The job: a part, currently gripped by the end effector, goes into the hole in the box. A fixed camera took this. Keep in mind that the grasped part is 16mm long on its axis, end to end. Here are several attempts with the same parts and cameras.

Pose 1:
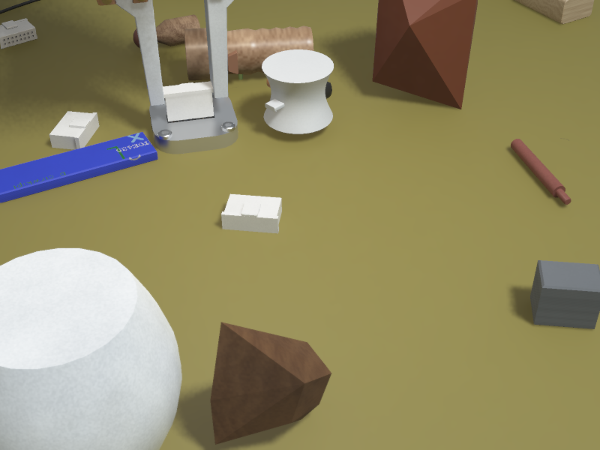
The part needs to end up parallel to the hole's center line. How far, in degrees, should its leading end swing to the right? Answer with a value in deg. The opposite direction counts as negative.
0

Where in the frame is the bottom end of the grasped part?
(190, 115)

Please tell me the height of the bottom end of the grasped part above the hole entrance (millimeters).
0.4

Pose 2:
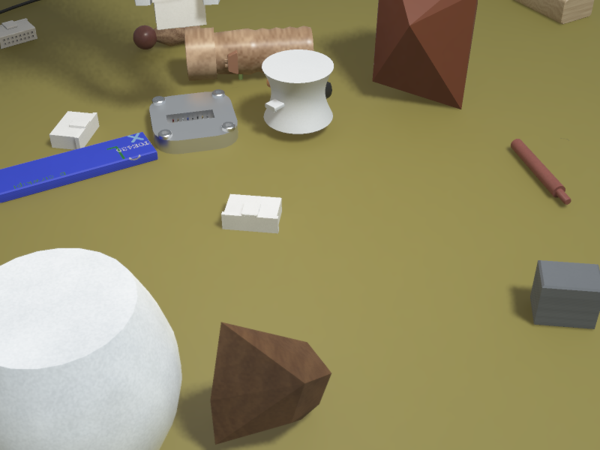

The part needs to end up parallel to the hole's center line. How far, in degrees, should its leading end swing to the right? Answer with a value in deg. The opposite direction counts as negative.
0

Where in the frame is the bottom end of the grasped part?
(181, 24)

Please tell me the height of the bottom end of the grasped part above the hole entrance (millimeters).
49.9

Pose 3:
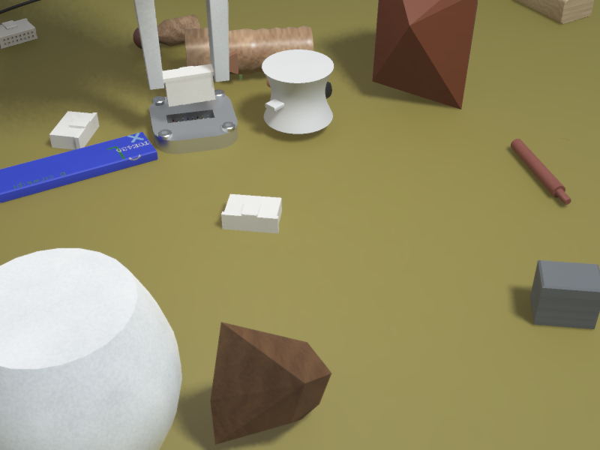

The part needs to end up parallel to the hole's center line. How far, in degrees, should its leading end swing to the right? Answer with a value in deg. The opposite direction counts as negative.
-2

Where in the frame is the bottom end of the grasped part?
(191, 99)

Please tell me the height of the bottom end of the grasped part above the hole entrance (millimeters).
12.1
